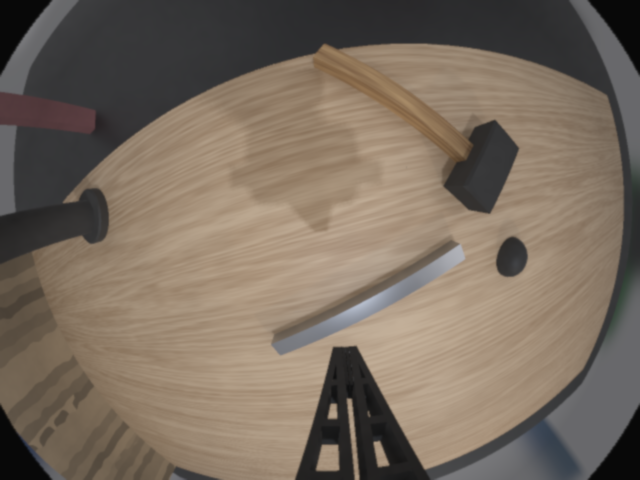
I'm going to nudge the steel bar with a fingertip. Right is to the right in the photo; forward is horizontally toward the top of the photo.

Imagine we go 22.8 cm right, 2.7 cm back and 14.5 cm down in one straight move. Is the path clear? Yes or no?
No
